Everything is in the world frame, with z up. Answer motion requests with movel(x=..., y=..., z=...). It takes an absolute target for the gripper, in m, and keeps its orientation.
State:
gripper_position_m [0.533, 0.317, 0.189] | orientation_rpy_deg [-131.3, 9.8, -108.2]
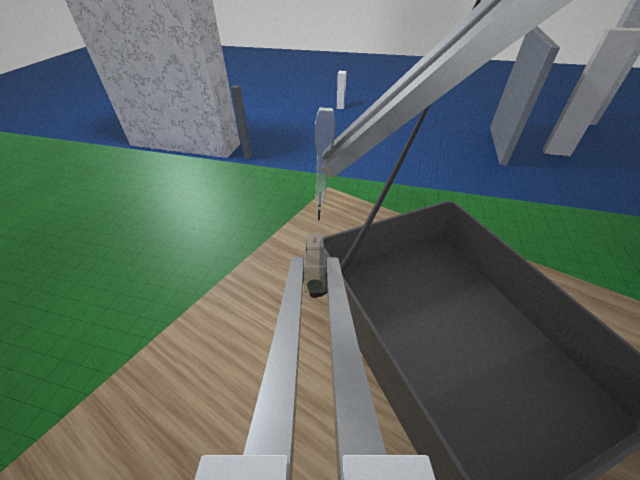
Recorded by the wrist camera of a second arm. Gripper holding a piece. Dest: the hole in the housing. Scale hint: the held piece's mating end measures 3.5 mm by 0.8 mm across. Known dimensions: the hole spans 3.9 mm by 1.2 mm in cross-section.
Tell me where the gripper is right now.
[0.533, 0.317, 0.189]
